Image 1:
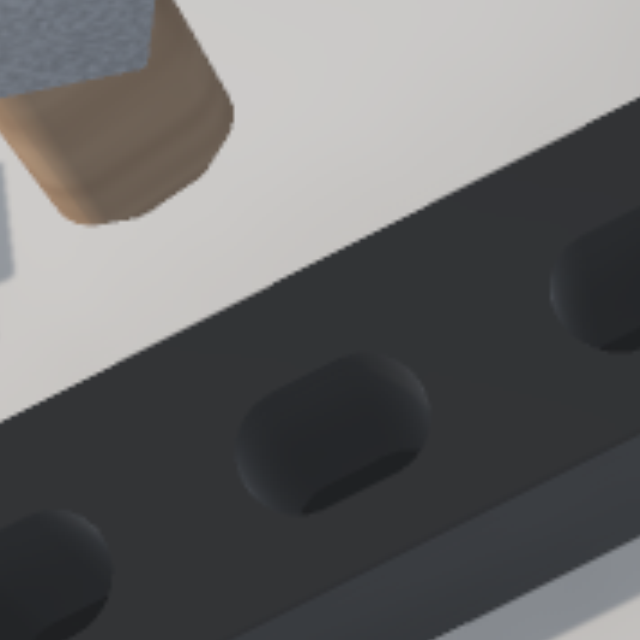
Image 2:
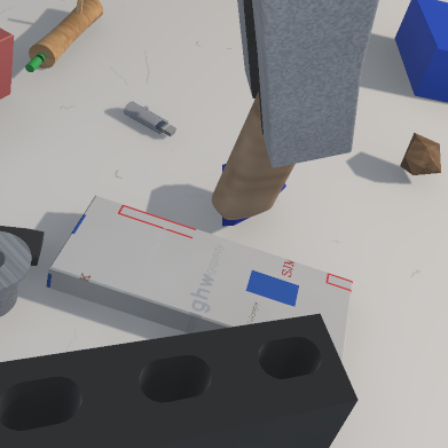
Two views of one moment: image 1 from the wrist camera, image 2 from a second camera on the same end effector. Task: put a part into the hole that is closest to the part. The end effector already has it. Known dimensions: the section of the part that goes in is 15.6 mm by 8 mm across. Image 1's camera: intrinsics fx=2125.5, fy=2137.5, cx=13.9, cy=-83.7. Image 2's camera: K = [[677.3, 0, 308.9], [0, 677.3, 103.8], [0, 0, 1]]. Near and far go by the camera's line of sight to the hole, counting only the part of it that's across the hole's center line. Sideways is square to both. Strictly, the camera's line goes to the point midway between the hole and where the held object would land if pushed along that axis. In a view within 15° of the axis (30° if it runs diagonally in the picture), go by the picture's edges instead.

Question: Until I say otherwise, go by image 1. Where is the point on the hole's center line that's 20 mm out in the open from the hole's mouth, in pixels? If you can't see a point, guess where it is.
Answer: [296, 370]

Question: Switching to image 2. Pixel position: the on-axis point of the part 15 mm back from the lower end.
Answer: [258, 169]

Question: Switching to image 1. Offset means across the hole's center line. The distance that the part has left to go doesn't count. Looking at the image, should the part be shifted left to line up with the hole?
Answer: No

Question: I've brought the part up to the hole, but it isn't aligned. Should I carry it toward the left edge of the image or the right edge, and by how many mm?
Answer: The right edge, 1.8 mm

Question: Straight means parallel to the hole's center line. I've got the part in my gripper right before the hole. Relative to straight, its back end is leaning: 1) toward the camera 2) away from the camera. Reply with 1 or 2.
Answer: 2

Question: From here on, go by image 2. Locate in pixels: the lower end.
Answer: [238, 210]

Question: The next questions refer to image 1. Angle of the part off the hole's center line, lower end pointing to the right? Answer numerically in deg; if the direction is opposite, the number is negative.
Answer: 2

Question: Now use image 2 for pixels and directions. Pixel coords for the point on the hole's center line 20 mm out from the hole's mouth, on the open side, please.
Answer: [189, 336]

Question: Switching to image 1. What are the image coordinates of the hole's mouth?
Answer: [331, 432]

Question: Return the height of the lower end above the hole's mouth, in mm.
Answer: 69.5 mm

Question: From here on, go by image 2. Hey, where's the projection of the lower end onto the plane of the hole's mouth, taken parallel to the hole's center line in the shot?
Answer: [182, 376]

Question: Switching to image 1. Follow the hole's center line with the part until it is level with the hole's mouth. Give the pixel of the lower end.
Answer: [315, 440]

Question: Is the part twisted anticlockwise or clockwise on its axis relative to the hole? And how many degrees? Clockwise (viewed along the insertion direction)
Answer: Anticlockwise, 7°

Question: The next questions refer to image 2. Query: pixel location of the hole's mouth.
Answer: [176, 377]

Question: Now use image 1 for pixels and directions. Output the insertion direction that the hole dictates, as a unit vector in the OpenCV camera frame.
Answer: [0.29, 0.49, 0.82]

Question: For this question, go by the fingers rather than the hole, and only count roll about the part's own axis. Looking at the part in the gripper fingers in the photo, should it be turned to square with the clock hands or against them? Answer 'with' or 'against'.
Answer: with

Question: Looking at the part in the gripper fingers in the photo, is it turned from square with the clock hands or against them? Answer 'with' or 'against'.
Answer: against

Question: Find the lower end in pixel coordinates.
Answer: [157, 174]

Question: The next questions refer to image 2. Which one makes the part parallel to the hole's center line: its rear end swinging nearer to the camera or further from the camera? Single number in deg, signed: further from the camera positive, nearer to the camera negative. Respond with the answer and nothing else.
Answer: 5

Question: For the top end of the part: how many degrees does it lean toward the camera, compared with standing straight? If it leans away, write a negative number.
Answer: +5°
